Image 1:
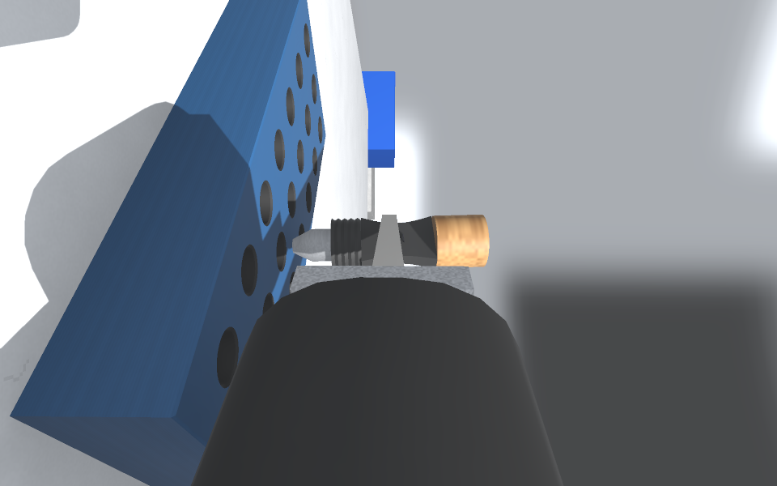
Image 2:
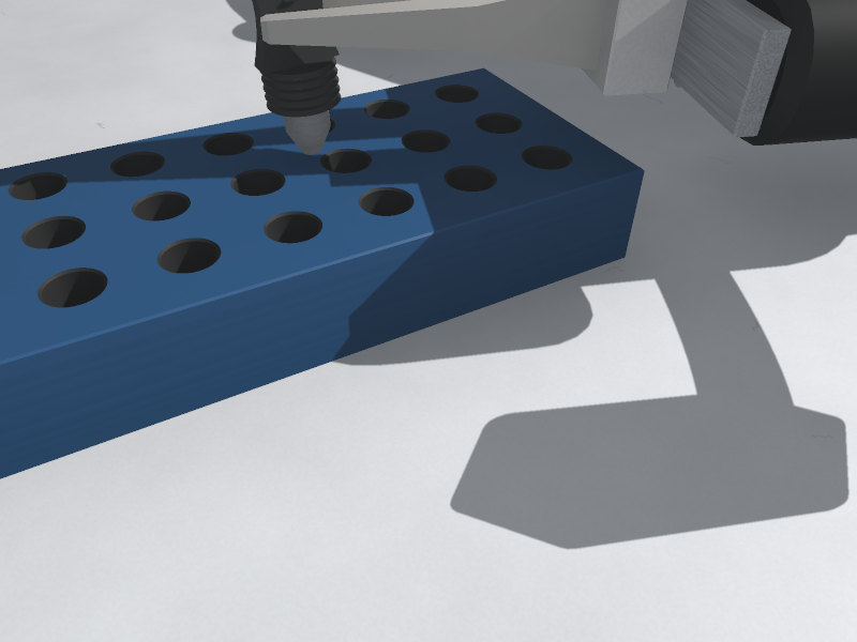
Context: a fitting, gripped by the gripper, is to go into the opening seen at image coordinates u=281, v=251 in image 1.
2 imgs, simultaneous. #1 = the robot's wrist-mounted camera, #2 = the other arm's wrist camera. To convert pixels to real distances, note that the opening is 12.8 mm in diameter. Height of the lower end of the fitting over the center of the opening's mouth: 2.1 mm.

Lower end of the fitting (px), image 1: (293, 245)
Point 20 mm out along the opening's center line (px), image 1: (339, 251)
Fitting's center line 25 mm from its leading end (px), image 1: (362, 243)
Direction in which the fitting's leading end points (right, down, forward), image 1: [-1.00, 0.03, -0.05]
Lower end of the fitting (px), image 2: (312, 150)
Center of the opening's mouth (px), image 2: (345, 160)
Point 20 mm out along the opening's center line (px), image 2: (341, 89)
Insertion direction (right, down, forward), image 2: [-0.02, 0.77, 0.64]
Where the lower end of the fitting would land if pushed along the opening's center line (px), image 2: (312, 157)
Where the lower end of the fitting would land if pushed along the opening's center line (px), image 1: (287, 245)
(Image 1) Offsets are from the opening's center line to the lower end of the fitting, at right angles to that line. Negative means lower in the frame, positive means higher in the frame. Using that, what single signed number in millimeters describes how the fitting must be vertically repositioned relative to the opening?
-2.1 mm
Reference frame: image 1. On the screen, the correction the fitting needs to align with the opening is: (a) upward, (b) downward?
(b) downward
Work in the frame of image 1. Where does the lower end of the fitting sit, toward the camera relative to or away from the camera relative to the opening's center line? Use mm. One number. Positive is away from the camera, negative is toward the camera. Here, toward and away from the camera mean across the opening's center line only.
9.1
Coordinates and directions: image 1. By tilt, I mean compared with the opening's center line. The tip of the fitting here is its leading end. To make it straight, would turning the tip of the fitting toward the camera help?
No
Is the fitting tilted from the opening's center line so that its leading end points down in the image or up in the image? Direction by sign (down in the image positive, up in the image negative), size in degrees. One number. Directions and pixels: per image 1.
2
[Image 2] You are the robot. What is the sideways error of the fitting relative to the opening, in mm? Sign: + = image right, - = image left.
-8.9 mm
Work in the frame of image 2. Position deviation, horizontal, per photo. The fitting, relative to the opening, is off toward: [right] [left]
Left
